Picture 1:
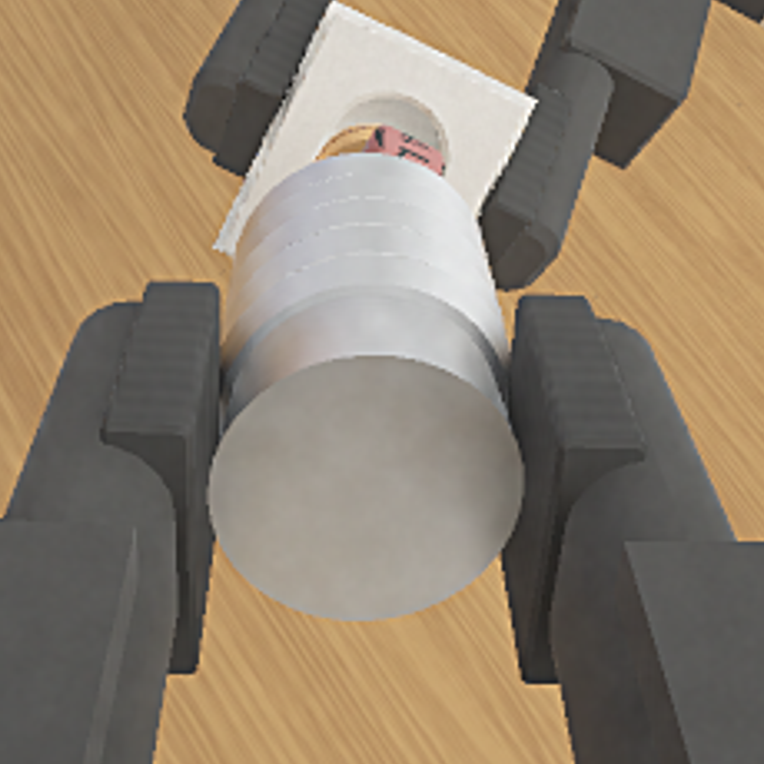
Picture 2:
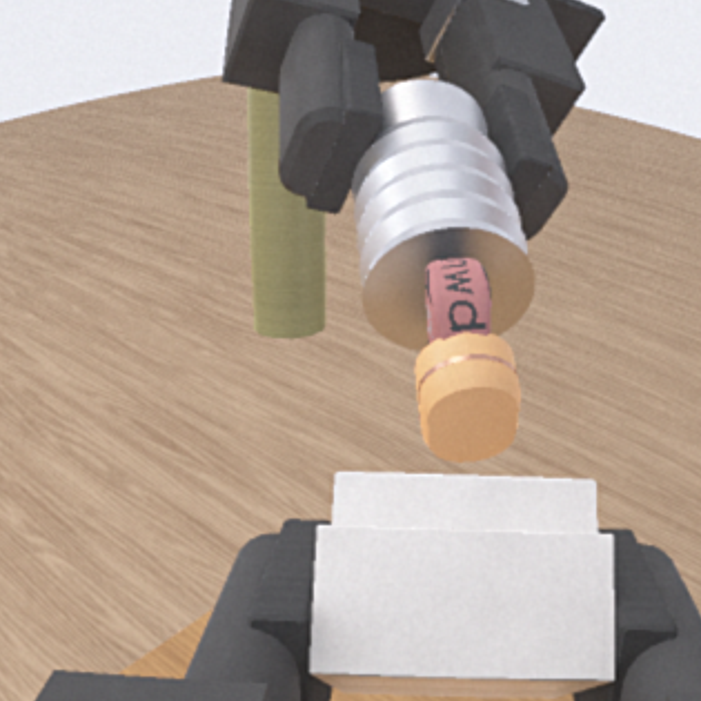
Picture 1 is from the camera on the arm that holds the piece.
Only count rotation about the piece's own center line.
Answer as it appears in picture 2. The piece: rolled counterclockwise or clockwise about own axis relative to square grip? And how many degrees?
counterclockwise, 25.3°
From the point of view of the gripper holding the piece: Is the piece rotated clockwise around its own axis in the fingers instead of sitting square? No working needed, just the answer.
yes
